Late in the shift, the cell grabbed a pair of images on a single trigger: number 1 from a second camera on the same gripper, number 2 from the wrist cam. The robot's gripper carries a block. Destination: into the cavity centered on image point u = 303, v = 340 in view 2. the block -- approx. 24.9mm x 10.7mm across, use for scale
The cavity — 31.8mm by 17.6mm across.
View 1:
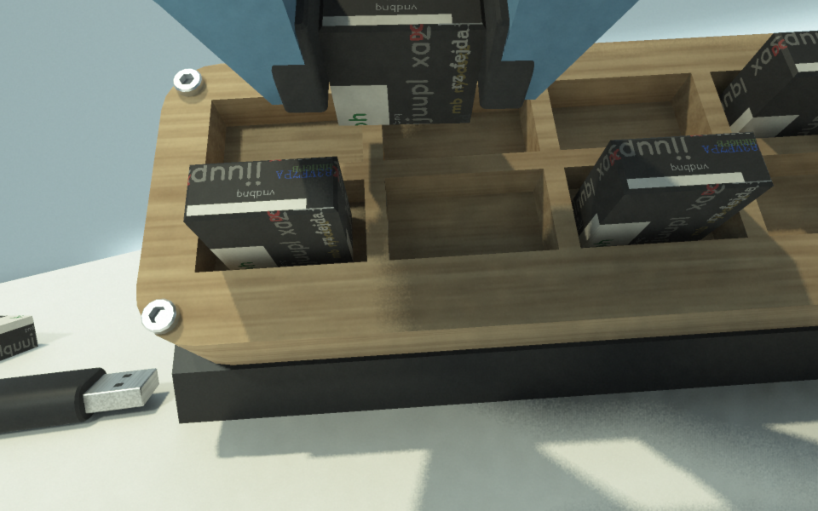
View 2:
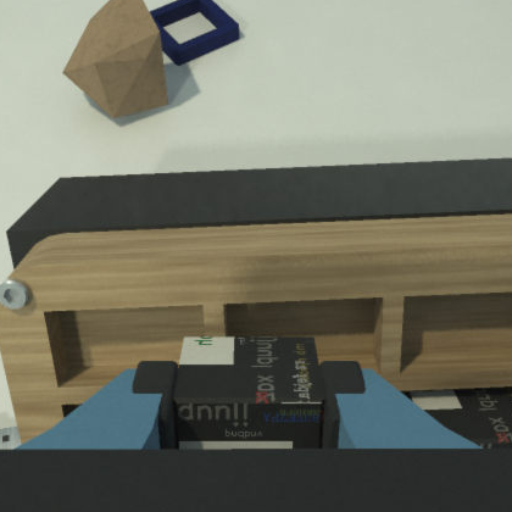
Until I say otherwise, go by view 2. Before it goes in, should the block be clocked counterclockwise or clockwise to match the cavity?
counterclockwise
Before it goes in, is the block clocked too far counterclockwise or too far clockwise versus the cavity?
clockwise
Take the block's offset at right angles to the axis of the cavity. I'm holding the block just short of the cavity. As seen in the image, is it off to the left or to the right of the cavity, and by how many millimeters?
To the left, 11 mm
